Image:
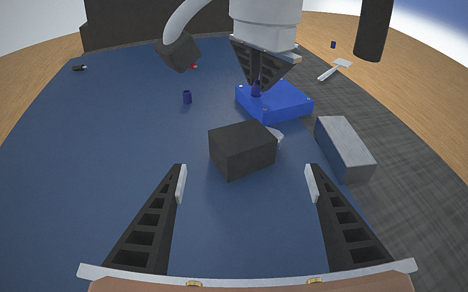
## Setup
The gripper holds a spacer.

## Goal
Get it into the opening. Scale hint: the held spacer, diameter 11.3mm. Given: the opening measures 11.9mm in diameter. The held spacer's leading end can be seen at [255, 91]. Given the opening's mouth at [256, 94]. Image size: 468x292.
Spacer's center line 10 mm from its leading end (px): [257, 85]
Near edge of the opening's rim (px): [255, 97]
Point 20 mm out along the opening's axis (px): [256, 79]
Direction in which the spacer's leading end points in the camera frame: [-0.24, 0.54, 0.81]
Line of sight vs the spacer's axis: 49°
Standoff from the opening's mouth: 4 mm
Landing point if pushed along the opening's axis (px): [255, 95]
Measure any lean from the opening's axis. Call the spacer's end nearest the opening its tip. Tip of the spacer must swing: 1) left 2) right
2
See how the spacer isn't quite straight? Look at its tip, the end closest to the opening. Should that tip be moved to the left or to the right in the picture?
Right
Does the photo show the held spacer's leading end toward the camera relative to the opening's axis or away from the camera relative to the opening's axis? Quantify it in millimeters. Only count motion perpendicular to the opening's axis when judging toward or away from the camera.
Unclear from this view: somewhere between 7 mm toward and 4 mm away. A closer look or another angle would help.
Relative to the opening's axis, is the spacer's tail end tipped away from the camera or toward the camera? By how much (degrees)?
Unclear from this view: probably between 32° toward and 4° toward. A closer look or another angle would help.
